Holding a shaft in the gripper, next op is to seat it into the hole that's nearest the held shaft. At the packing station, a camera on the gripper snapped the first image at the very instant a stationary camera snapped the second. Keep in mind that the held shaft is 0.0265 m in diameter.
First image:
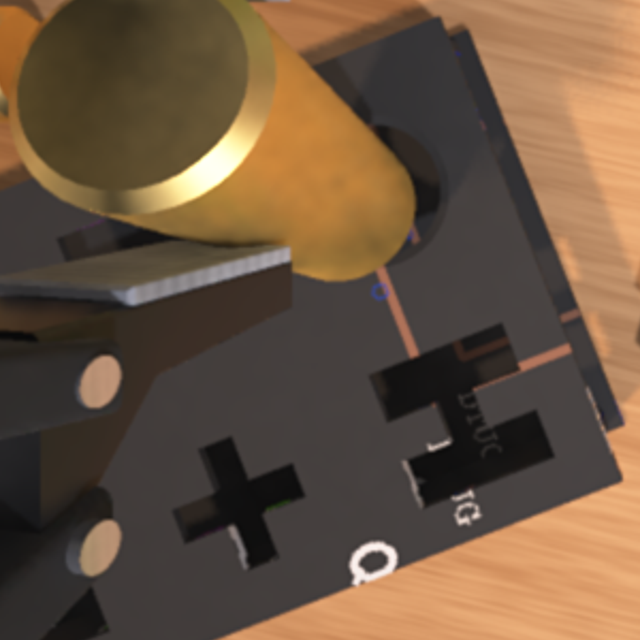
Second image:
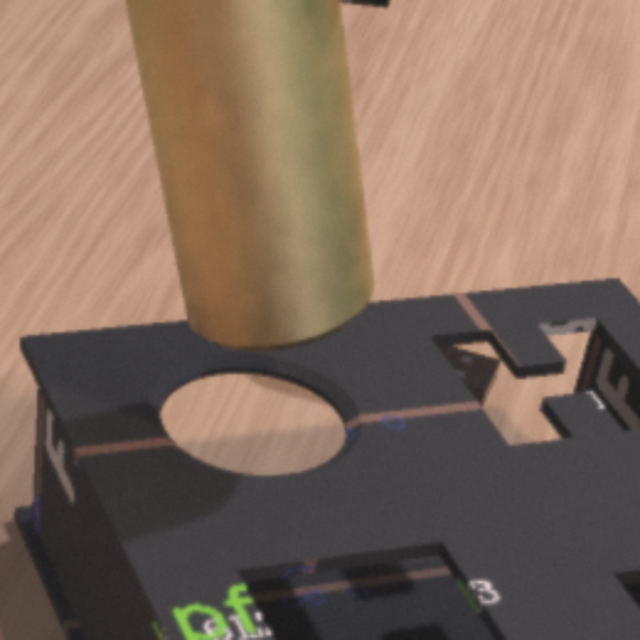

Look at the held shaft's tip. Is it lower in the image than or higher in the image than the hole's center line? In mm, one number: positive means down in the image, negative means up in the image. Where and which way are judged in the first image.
1.6
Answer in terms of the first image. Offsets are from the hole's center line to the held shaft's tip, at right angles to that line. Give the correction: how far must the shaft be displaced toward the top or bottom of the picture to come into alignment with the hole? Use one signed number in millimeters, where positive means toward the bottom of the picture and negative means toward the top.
-1.6 mm
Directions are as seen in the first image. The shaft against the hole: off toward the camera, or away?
away
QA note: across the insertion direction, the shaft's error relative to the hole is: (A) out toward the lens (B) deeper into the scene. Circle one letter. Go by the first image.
B
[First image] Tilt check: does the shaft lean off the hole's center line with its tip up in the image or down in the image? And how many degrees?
down, 14°
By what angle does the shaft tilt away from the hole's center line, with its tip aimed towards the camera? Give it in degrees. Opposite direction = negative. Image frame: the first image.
-8
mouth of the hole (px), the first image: (372, 191)
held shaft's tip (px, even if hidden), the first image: (345, 209)
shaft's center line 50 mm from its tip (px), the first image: (244, 147)
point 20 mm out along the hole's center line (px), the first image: (340, 202)
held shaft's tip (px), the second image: (282, 310)
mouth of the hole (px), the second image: (255, 412)
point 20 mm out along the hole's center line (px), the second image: (272, 289)
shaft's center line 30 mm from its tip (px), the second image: (248, 98)
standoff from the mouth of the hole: 17.0 mm
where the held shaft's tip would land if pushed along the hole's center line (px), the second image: (266, 414)
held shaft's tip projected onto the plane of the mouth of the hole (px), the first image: (372, 199)
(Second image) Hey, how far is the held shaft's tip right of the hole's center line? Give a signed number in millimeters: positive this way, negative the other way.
1.7
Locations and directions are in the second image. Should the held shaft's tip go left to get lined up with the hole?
yes
